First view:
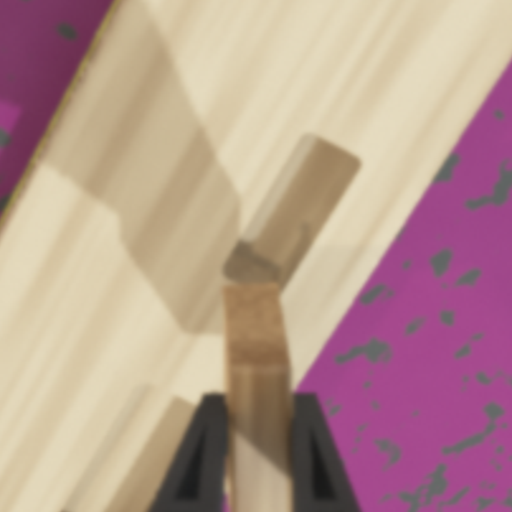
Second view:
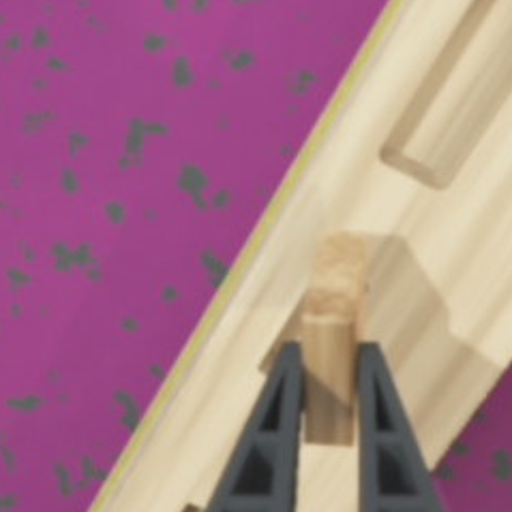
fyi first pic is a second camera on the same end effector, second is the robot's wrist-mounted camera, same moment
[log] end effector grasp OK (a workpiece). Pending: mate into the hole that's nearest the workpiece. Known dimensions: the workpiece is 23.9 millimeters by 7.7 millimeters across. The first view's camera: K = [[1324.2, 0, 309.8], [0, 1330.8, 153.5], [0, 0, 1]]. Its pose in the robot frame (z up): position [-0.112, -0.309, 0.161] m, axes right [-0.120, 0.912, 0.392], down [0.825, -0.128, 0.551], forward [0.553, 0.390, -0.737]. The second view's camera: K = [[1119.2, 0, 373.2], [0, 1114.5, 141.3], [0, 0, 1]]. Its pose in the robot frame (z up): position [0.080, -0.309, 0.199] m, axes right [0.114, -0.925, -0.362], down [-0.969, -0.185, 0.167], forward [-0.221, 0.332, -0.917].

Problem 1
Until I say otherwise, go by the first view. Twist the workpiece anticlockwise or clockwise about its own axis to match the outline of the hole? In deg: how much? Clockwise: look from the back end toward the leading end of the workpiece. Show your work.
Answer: Across its leading end, its midline runs from (226, 360) to (274, 359)
Matched to the hole, that would run from (229, 350) to (271, 369)
So it's rolled about 29° anticlockwise
=> clockwise, 29 degrees
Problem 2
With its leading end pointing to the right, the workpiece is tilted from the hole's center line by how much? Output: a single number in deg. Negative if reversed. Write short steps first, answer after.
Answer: Leading end at (250, 360)
20 mm back along its center line: (259, 437)
If it were straight, that would be at (246, 446)
The difference has a component of 12.3 px to the right
At about 7.97 px/mm, that's 12.3 / 7.97 = 1.5 mm
Its back end leans asin(1.5 / 20) = 4° that way, so its leading end points to the left
=> -4
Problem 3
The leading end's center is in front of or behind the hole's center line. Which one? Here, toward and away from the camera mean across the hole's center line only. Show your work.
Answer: The first view: leading end at (250, 360), hole at (290, 218)
The second view: leading end at (342, 290), hole at (312, 328)
Let g be the gap along the axis, d the offset away from the first view's camera, and s the offset to the right in the first view
s ≈ -5.2 mm
In the first view it looks 19.6 mm out along the axis: 0.44 g + 0.9 d + 0.03 s = 19.6
In the second view it looks -6.5 mm out along the axis: 0.55 g - 0.84 d + 0.04 s = -6.5
Solving: g = 12.6 mm, d = 15.8 mm
=> behind
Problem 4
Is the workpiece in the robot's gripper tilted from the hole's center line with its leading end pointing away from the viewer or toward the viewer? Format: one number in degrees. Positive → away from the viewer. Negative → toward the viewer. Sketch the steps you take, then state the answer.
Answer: Leading end at (250, 360)
20 mm back along its center line: (259, 437)
If it were straight, that would be at (246, 446)
The difference has a component of 8.8 px toward the viewer
At about 6.66 px/mm, that's 8.8 / 6.66 = 1.3 mm
Its back end leans asin(1.3 / 20) = 4° that way, so its leading end points away from the viewer
=> 4
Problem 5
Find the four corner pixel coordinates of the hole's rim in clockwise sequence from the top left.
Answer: (305, 128), (366, 160), (276, 302), (217, 274)
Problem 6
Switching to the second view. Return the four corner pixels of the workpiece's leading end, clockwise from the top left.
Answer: (321, 229), (363, 231), (362, 347), (322, 345)
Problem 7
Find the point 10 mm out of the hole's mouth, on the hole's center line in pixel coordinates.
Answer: (310, 361)
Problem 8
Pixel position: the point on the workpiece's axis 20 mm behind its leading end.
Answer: (330, 367)
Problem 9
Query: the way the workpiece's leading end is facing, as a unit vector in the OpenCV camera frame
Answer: [0.06, -0.46, 0.89]
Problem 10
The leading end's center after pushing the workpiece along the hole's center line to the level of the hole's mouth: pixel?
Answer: (343, 252)
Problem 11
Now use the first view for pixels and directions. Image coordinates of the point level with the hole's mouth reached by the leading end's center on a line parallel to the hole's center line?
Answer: (252, 313)
